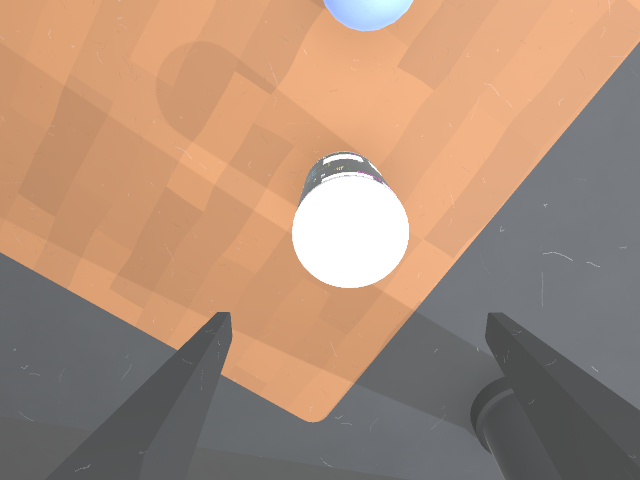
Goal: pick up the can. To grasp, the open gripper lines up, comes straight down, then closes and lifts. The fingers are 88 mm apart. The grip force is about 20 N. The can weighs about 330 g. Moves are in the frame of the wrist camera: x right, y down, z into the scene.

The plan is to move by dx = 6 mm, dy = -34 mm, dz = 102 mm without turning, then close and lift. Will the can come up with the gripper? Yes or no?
Yes

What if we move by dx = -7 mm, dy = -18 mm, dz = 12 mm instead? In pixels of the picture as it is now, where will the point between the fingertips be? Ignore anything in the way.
(335, 270)

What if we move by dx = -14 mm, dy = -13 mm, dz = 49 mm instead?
(318, 274)
